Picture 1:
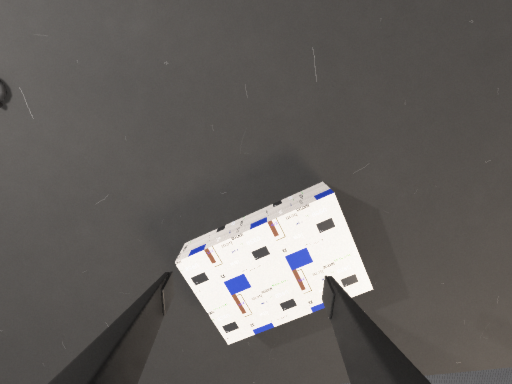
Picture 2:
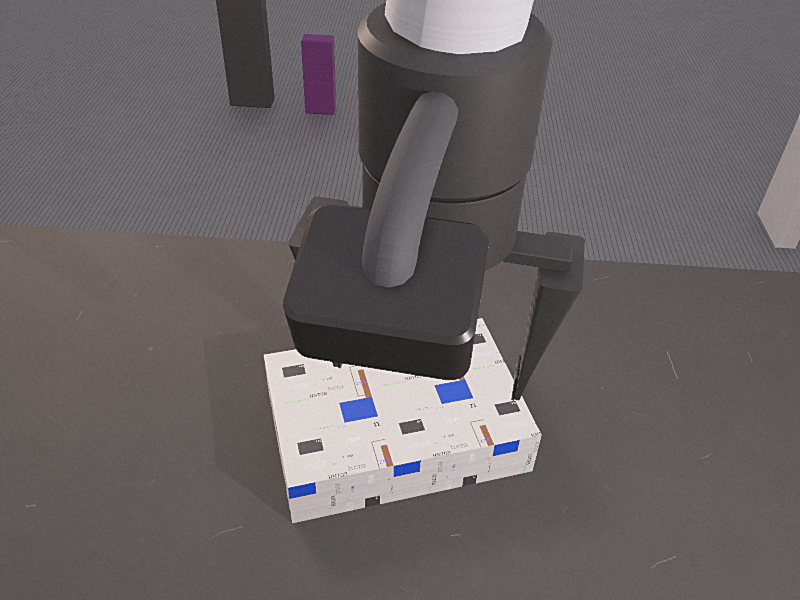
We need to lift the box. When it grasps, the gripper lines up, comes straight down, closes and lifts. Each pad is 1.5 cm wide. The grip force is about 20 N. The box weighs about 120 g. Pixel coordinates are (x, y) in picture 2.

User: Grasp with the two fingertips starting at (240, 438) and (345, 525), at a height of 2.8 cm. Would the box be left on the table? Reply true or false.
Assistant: true
